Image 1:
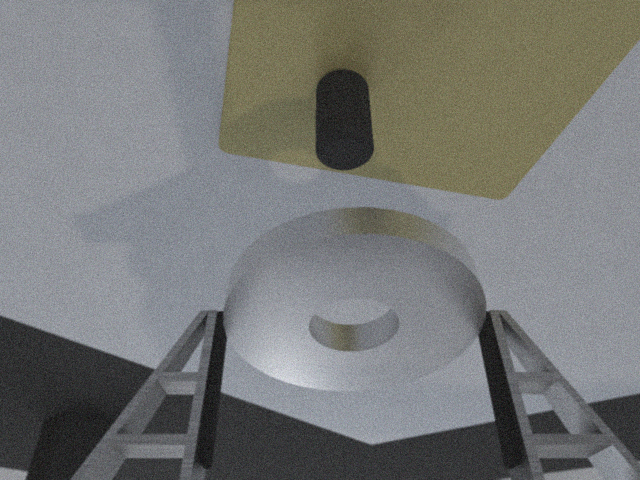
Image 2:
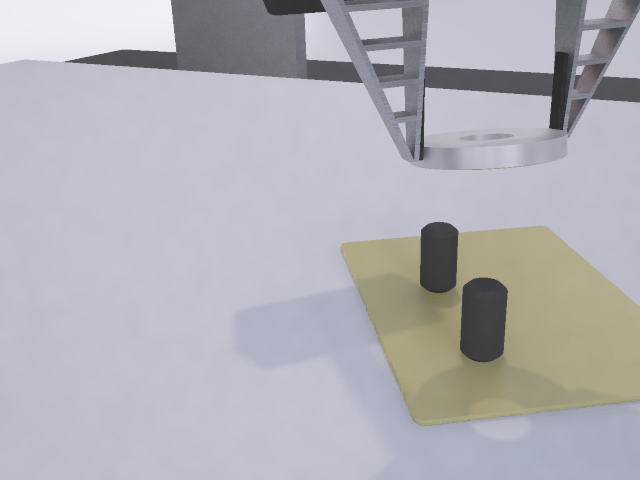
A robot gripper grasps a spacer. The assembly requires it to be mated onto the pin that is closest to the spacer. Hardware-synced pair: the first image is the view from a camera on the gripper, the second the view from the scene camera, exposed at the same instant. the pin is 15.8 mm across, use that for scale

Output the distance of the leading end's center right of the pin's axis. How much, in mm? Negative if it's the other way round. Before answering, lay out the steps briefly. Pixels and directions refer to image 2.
Leading end at [486, 157], pin at [485, 284]
Gap along the axis ≈ 45.5 mm
Pushed straight on, it lands at [480, 280]
Its miss has a component of 5.3 px left
Scale that way ≈ 2.87 px/mm
Offset = 5.3 / 2.87 = 1.8 mm
=> -1.8
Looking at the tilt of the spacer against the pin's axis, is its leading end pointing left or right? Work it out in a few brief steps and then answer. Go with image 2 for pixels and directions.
Leading end at [486, 157]
10 mm back along its center line: [486, 127]
If it were straight, that would be at [488, 128]
The difference has a component of 2.5 px left
At about 3.1 px/mm, that's 2.5 / 3.1 = 0.8 mm
Its tail end leans asin(0.8 / 10) = 5° that way, so its leading end points right
=> Right
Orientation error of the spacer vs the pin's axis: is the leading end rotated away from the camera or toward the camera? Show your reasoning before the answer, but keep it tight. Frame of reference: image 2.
Leading end at [486, 157]
10 mm back along its center line: [486, 127]
If it were straight, that would be at [488, 128]
The difference has a component of 1.1 px away from the camera
At about 0.75 px/mm, that's 1.1 / 0.75 = 1.5 mm
Its tail end leans asin(1.5 / 10) = 9° that way, so its leading end points toward the camera
=> Toward
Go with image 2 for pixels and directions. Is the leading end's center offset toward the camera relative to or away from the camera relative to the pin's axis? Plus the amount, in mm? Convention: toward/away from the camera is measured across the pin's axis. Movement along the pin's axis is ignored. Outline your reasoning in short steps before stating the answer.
Image 2: leading end at [486, 157], pin at [485, 284]
Image 1: leading end at [351, 299], pin at [344, 155]
Let g be the gap along the axis, d the offset away from image 2's camera, and s the offset to the right in image 2
s ≈ -1.8 mm
In image 2 it looks 42.2 mm out along the axis: 0.9 g + 0.43 d = 42.2
In image 1 it looks 29.7 mm out along the axis: 0.7 g - 0.56 d + 0.44 s = 29.7
Solving: g = 45.6 mm, d = 2.6 mm
=> 2.6 mm away
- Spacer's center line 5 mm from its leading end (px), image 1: [353, 318]
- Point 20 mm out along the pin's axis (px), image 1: [347, 213]
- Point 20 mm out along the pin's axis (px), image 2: [488, 232]
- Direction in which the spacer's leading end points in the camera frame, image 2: [0.08, 0.97, 0.24]
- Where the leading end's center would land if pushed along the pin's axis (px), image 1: [345, 146]
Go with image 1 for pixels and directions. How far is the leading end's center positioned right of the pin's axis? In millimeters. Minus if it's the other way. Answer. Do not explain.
+0.3
